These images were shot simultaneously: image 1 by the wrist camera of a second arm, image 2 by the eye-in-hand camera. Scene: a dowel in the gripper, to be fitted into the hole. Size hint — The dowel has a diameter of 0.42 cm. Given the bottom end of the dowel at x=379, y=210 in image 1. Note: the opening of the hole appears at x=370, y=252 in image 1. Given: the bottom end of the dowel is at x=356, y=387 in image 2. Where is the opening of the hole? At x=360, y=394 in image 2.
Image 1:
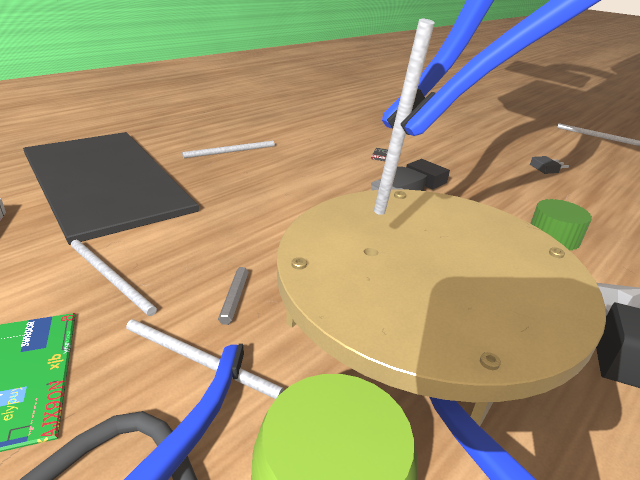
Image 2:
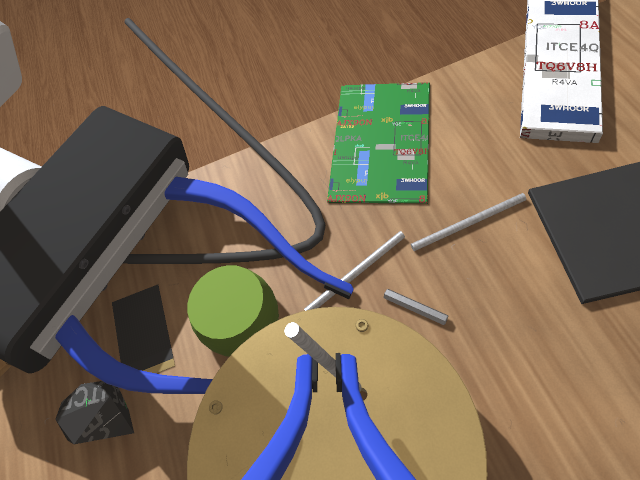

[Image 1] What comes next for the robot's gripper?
Swing the dowel's tail end 4° left and 9° farther from the camera, pivoting on its lower end. Shift the dowel 1 mm left and 1 mm closer to the camera. Then slide it straight in.
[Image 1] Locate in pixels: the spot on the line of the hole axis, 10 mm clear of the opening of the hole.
x=374, y=229
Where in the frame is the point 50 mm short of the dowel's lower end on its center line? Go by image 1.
x=413, y=76
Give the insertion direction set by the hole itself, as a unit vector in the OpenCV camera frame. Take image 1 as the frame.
[-0.06, 0.84, 0.54]
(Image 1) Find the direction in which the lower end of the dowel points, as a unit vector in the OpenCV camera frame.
[-0.11, 0.73, 0.67]
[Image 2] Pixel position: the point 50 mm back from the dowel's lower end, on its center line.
x=310, y=346
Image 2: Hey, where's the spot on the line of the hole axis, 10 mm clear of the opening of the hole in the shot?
x=358, y=389
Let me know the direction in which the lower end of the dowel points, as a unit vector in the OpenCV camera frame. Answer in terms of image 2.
[0.33, 0.48, 0.82]
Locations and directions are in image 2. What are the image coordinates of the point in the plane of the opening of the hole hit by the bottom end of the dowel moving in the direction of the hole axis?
x=360, y=397
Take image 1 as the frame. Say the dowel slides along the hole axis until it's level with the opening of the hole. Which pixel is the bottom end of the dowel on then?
x=373, y=251
